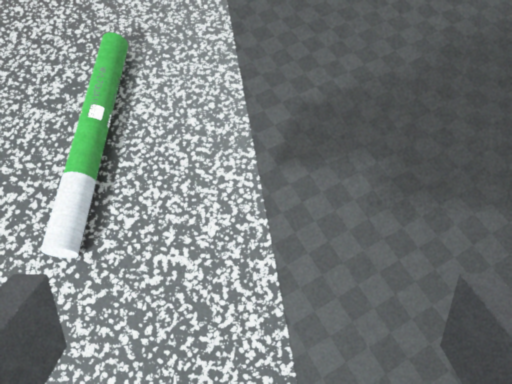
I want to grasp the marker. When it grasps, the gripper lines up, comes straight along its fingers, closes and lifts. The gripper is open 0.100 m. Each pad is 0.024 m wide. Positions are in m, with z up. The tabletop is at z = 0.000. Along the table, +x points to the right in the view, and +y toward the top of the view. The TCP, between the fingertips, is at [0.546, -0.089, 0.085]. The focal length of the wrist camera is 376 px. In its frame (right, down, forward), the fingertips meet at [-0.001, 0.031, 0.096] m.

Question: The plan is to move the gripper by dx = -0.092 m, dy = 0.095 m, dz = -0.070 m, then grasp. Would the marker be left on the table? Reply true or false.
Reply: false

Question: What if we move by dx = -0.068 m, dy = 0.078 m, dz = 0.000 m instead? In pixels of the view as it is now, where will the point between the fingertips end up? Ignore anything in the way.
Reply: [58, 76]

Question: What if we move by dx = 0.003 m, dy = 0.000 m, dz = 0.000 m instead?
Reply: [263, 312]
